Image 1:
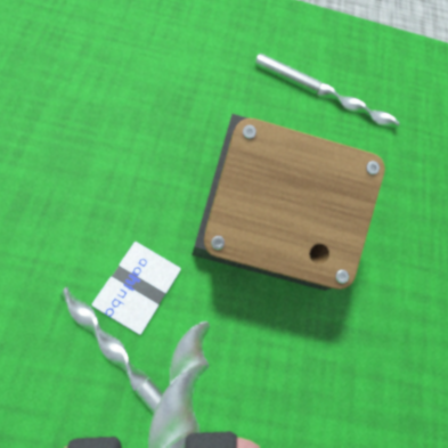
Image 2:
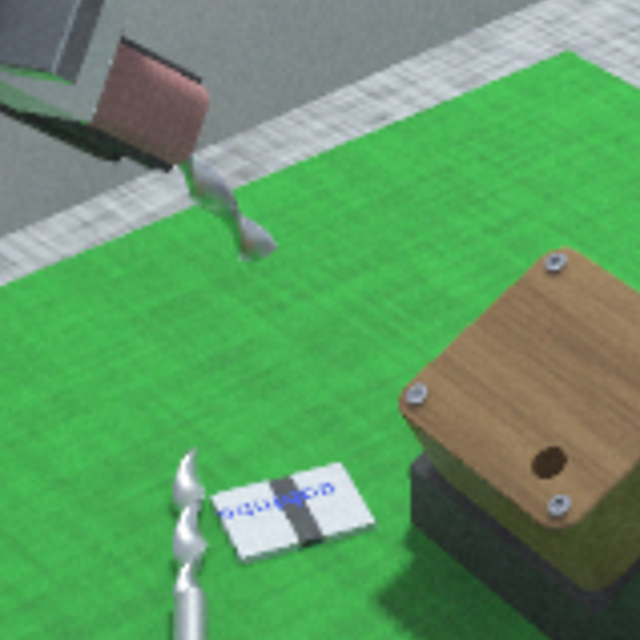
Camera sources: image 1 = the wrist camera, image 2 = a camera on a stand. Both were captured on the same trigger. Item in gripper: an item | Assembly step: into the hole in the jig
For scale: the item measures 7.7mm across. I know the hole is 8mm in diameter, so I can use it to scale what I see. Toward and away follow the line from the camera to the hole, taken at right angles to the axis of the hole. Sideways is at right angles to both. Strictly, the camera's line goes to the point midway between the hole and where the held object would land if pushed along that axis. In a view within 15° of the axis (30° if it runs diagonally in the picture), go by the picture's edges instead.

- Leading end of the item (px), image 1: (197, 334)
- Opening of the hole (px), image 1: (319, 253)
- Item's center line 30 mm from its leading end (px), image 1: (178, 416)
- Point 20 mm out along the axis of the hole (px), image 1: (333, 265)
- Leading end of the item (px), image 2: (260, 254)
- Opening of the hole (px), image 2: (548, 462)
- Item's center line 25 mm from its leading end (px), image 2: (199, 179)
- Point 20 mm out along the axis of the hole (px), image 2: (516, 408)
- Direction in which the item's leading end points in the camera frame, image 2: [0.40, 0.63, 0.66]
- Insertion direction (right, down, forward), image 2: [0.33, 0.66, 0.68]
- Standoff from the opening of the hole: 62.4 mm
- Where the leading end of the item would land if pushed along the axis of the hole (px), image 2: (375, 428)
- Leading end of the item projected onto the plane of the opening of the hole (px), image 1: (204, 270)

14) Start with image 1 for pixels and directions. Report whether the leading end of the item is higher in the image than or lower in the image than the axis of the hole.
Lower

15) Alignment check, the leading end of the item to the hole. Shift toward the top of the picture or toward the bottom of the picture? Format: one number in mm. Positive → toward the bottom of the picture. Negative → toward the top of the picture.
-5.6

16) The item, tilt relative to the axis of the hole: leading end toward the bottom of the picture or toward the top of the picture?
Up

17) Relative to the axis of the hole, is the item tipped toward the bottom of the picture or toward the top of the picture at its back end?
Down

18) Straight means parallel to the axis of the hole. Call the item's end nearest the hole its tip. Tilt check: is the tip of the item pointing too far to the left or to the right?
right

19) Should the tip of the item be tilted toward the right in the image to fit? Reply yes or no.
no

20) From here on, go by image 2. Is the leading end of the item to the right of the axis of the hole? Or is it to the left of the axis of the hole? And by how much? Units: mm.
Left, 27.4 mm

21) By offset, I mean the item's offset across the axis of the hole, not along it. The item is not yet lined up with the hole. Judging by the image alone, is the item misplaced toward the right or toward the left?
Toward the left
